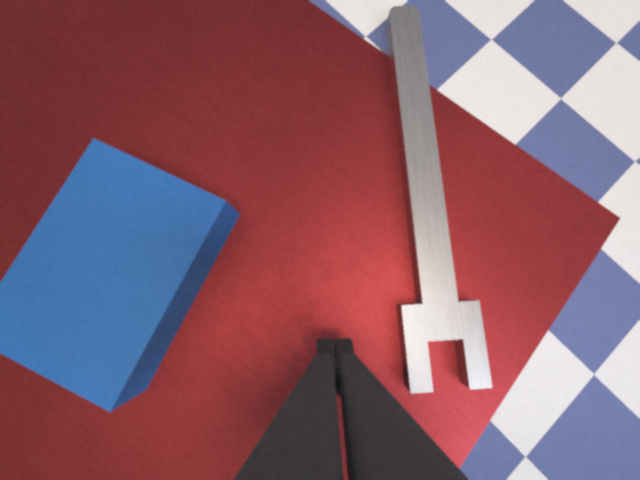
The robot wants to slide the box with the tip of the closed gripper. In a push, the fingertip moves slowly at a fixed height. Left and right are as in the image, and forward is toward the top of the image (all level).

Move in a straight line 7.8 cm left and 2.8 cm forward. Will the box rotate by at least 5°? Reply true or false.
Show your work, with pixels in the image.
The push goes from (334, 348) to (147, 280).
In the image, it goes mostly left.
The center of mass is at (120, 267). Projected to the push's height, it's at (112, 266).
The push's line passes through the center of mass.
Pushing left, through the center of mass, slides it with almost no turn.
Answer: false

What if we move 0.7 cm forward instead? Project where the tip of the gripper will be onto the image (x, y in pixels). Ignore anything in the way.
(334, 332)

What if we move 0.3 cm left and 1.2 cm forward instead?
(325, 319)

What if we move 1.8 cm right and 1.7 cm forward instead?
(377, 305)

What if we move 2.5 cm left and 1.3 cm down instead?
(276, 342)
